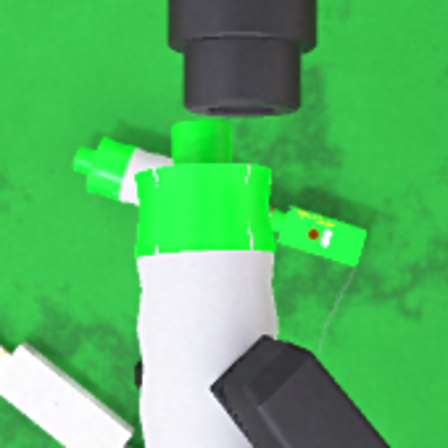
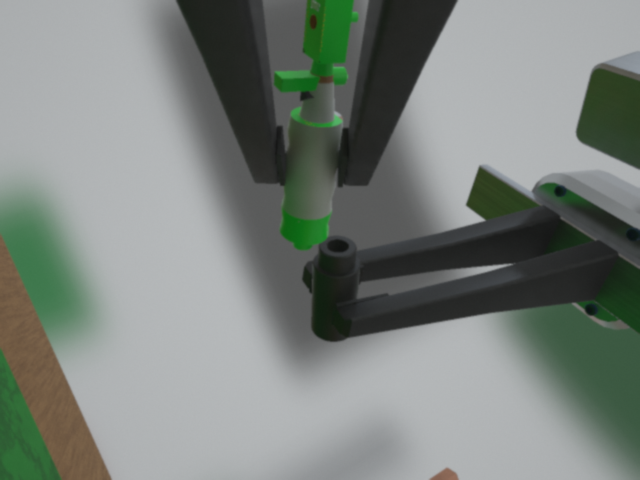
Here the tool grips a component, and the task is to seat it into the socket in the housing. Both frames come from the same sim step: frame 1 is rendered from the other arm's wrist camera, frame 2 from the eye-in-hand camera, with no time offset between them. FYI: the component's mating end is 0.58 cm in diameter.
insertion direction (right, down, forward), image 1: [0.00, -0.99, 0.12]
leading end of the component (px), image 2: [302, 244]
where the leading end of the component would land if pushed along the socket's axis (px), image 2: [302, 245]
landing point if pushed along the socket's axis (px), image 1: [201, 121]
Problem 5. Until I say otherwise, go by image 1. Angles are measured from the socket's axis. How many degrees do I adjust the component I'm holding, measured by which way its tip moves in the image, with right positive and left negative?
2°
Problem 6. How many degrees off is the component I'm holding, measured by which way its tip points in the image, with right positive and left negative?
-2°
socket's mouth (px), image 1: [242, 110]
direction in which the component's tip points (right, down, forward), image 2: [-0.11, 0.80, 0.58]
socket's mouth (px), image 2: [337, 245]
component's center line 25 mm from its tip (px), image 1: [209, 382]
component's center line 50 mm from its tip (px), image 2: [322, 66]
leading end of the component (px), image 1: [201, 125]
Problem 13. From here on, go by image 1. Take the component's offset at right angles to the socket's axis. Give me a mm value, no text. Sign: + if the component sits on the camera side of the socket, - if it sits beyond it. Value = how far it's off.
-9.2
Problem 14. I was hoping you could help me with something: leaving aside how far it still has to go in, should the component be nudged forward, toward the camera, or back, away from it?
forward
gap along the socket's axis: 0.4 mm
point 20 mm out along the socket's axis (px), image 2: [341, 183]
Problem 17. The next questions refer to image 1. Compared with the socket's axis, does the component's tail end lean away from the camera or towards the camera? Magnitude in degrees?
towards, 4 degrees
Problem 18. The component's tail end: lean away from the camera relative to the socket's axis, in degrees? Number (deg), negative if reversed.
-4
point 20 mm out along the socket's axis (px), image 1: [240, 329]
